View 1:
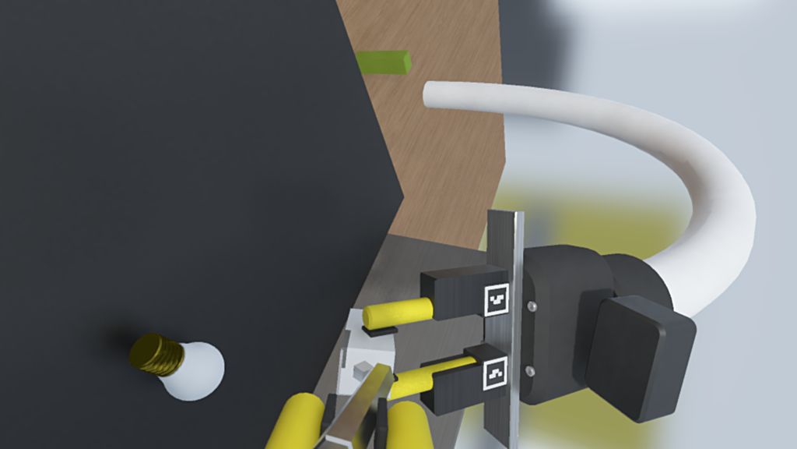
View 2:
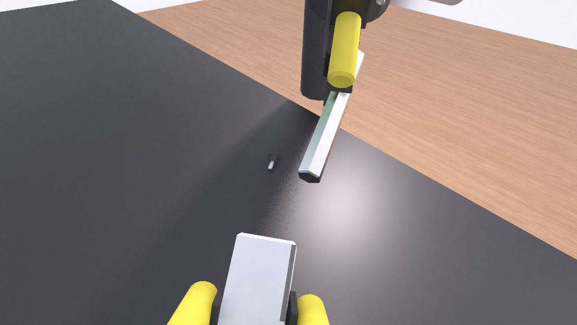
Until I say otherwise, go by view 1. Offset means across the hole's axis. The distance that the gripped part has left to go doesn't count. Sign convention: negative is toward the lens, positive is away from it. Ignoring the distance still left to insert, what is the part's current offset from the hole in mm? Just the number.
-9.2

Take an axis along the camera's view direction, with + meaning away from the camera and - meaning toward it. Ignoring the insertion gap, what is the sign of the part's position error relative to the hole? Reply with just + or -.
-

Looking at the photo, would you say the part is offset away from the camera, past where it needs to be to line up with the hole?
No

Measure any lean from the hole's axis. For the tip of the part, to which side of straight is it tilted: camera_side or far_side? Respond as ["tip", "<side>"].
["tip", "far_side"]

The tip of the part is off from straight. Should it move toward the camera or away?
toward

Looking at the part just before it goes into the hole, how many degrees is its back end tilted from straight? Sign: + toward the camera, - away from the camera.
+12°

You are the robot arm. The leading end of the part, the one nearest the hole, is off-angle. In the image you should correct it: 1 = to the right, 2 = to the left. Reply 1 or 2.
2

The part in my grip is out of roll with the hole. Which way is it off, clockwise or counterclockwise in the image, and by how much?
Counterclockwise, by 23°.

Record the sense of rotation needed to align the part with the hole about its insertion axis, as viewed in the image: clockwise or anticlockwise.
clockwise

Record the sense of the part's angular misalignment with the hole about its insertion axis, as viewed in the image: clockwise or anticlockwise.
anticlockwise

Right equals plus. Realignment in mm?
-6.8 mm

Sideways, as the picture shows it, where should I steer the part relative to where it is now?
Further left

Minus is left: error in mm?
6.8 mm
